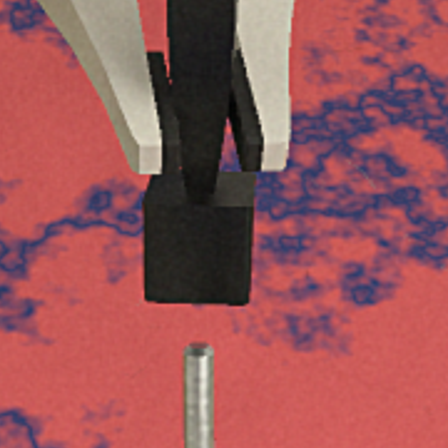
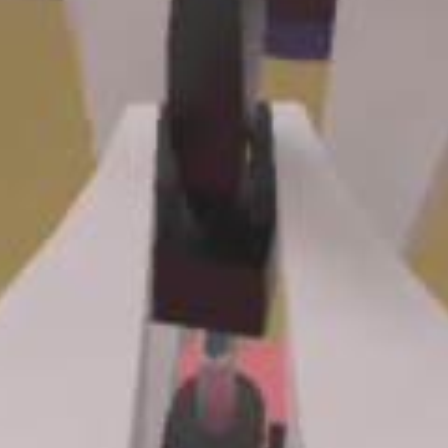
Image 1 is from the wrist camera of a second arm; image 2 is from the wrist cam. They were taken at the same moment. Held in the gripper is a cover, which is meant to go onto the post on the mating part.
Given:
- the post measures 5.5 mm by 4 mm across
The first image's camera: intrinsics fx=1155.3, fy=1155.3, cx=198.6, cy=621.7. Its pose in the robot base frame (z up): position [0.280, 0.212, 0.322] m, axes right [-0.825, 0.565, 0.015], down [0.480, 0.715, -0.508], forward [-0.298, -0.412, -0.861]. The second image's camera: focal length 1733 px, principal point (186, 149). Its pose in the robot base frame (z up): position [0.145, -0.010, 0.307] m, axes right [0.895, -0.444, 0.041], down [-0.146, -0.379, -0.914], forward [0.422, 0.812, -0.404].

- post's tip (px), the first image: (198, 345)
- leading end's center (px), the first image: (199, 283)
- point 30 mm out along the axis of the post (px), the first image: (196, 78)
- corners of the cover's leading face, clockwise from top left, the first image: (154, 262), (252, 265), (249, 307), (143, 303)
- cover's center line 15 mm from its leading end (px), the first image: (201, 151)
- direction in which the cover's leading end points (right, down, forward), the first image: [-0.01, 0.81, 0.59]
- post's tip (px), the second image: (215, 340)
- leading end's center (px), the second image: (216, 279)
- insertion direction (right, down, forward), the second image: [0.02, 0.54, 0.84]
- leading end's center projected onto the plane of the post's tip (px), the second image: (217, 315)
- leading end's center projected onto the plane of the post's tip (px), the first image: (200, 350)
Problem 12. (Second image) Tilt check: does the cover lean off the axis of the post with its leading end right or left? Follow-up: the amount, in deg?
0.5° left
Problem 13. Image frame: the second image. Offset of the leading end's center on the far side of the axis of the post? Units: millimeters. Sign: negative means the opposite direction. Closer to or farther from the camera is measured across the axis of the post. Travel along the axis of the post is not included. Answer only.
3.0
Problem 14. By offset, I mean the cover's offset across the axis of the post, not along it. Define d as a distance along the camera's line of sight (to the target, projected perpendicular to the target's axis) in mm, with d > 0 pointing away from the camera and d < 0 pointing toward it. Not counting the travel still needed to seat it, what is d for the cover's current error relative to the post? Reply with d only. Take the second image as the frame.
3.0
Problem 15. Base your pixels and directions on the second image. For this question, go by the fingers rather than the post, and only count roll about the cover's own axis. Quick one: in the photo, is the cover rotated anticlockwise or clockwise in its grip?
It's rotated clockwise in its grip.
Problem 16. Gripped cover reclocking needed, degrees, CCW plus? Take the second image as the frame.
+11.5°
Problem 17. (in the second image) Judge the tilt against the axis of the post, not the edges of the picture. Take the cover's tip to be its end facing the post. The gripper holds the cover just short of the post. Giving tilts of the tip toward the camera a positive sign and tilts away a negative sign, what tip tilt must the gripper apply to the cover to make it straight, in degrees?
-10.6°
